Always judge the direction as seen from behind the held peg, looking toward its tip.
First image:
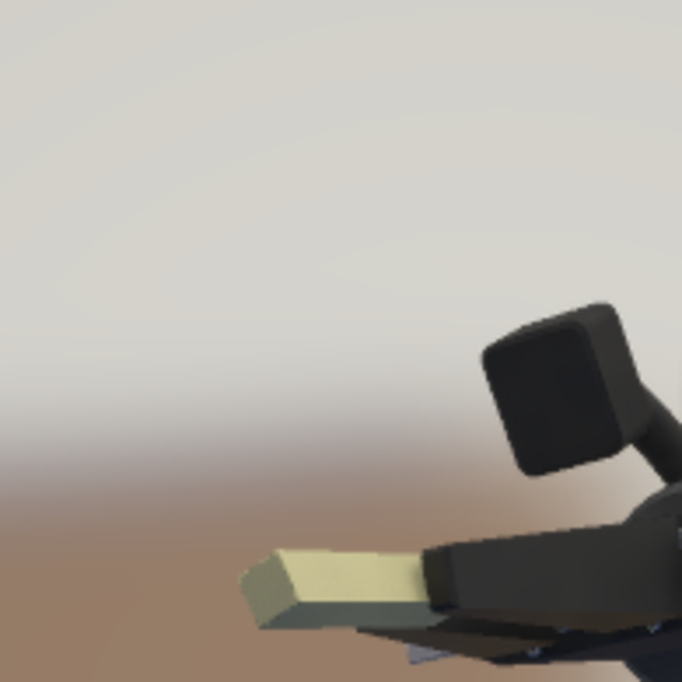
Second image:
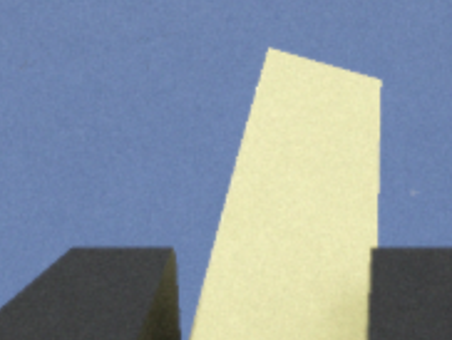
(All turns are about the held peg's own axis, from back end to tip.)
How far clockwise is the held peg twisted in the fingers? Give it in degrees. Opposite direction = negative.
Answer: 17
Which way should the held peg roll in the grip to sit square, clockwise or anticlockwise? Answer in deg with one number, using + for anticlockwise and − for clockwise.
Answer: 17
